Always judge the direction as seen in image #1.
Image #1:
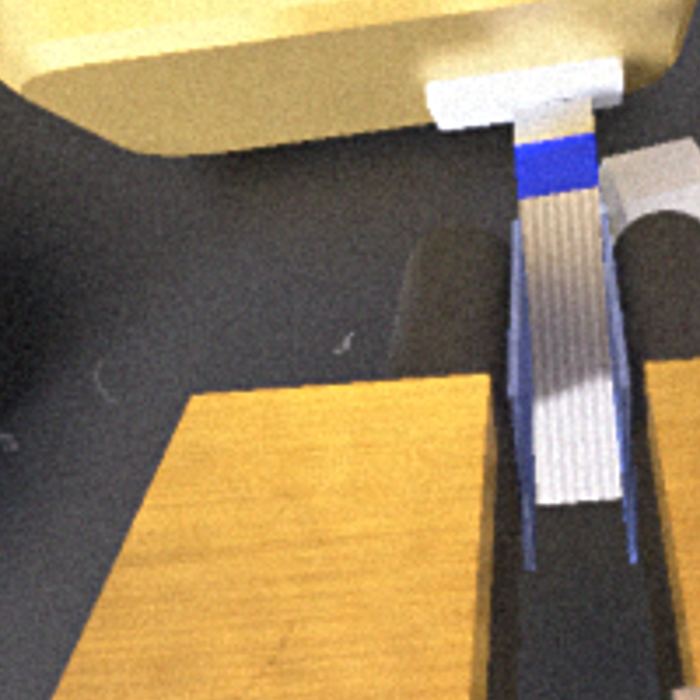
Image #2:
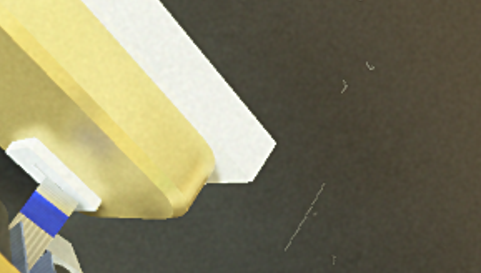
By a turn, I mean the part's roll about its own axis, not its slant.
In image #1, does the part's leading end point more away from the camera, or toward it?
Away
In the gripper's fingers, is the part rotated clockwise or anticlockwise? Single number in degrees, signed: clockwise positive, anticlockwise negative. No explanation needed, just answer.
-18
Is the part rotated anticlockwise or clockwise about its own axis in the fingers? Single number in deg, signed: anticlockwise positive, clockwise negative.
18
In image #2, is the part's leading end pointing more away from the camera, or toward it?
Away
